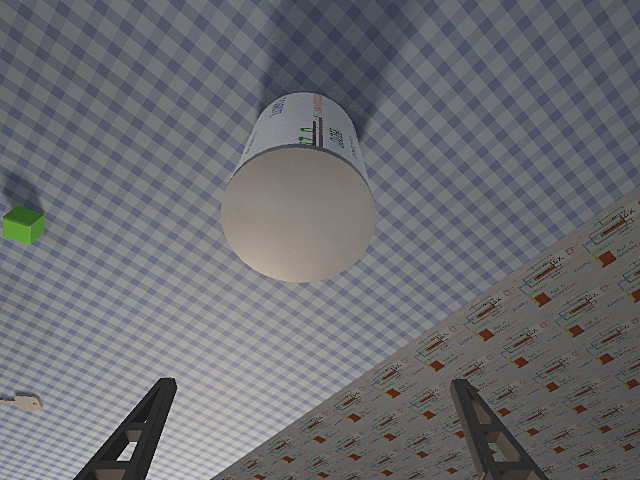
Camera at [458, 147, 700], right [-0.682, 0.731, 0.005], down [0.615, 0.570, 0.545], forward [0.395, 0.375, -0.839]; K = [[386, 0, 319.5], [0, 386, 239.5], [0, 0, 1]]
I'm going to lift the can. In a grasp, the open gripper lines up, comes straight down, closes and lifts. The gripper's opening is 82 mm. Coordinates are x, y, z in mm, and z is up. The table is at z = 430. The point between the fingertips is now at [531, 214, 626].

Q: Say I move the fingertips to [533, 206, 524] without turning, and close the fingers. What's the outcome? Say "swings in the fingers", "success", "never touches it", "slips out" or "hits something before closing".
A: success

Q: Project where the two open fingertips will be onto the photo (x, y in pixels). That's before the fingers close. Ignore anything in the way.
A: [221, 208] and [380, 210]

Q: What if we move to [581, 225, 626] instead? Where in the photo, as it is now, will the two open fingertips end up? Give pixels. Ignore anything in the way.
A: [129, 461] and [356, 462]

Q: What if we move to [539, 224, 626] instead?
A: [191, 409] and [449, 410]

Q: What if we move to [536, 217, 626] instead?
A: [177, 395] and [443, 396]

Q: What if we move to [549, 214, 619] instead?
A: [153, 390] and [399, 391]
